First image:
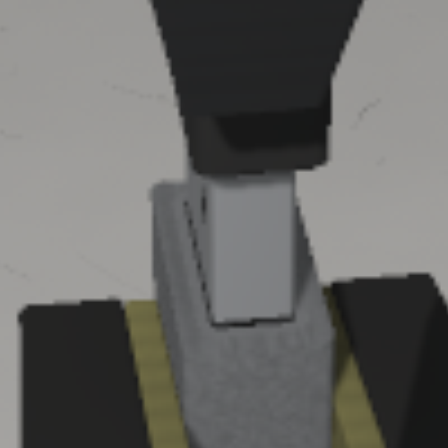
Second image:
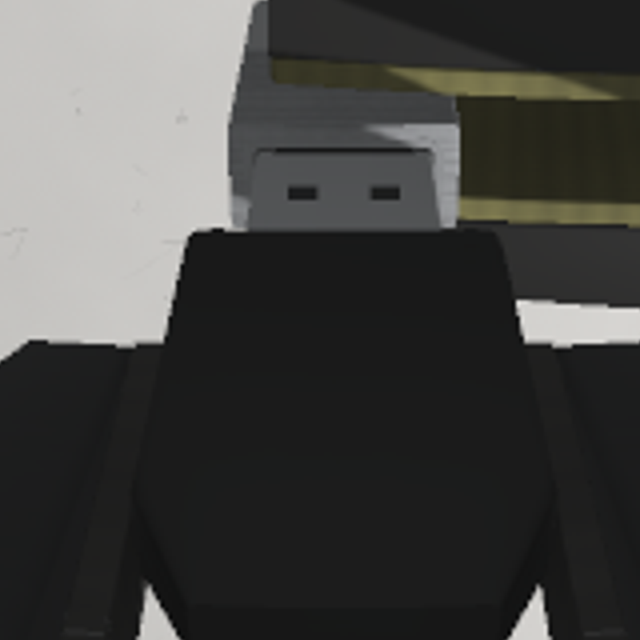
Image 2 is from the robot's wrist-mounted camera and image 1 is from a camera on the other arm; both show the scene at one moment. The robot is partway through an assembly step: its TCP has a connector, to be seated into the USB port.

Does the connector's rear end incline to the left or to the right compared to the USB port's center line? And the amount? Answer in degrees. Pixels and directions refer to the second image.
0.0°

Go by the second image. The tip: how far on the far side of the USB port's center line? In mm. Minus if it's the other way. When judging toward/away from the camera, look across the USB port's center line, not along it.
0

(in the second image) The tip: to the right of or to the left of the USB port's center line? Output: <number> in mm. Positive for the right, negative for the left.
0

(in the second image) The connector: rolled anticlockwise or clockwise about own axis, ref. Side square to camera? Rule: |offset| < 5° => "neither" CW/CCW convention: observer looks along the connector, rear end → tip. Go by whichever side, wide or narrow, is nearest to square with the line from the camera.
neither
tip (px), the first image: (238, 256)
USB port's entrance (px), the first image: (238, 258)
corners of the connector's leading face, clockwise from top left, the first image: (186, 198), (261, 192), (294, 319), (213, 325)
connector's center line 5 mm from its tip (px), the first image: (238, 185)
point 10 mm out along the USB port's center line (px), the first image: (237, 114)
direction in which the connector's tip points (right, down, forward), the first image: [0.06, 0.84, 0.54]
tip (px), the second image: (343, 179)
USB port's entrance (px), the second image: (344, 178)
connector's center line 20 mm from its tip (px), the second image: (343, 357)
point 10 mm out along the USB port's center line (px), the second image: (344, 257)
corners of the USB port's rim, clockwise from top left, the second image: (253, 147), (434, 147), (432, 207), (255, 207)
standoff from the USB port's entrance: 0 mm
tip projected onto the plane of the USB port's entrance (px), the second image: (343, 178)
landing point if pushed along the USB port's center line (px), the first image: (238, 258)

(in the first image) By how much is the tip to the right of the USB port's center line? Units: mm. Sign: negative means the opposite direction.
0
